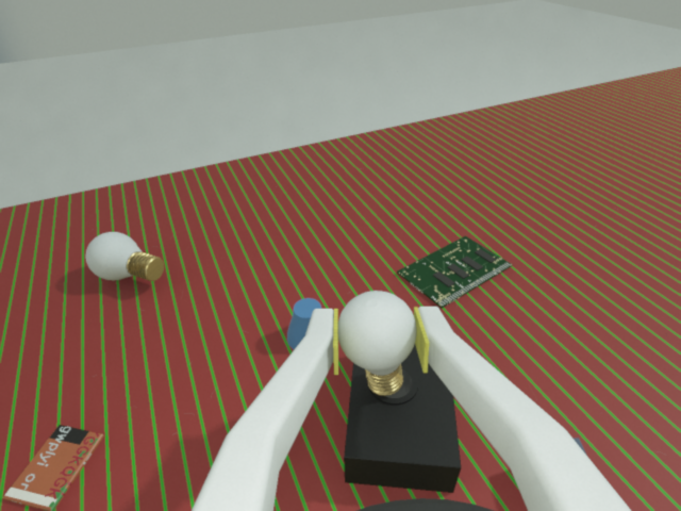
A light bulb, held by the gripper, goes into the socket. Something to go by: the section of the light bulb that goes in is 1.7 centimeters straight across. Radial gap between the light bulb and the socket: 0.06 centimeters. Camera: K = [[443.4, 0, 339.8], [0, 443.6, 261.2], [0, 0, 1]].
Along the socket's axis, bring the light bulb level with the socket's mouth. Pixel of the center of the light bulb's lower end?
(385, 382)
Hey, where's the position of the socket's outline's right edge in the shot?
(412, 383)
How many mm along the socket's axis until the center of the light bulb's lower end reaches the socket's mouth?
1.3 mm
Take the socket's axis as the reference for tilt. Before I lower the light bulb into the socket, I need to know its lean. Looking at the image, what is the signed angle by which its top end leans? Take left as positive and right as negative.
8°
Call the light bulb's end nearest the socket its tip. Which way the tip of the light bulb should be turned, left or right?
It should be turned to the left.
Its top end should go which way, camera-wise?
Away from the camera.
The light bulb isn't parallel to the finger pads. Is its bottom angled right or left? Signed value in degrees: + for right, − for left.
8
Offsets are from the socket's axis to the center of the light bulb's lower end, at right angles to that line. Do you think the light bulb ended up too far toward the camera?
Yes
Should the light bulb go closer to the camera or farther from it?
Farther
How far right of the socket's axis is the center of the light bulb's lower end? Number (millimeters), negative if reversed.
-3.6
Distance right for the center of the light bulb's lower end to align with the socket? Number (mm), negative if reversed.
3.6
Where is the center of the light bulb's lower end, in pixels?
(385, 381)
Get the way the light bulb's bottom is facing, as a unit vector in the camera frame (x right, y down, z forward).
[0.17, 0.75, 0.64]
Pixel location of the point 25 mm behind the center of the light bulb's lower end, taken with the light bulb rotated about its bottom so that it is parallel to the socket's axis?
(388, 346)
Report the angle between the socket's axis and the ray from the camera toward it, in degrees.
36°
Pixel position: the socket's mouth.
(393, 381)
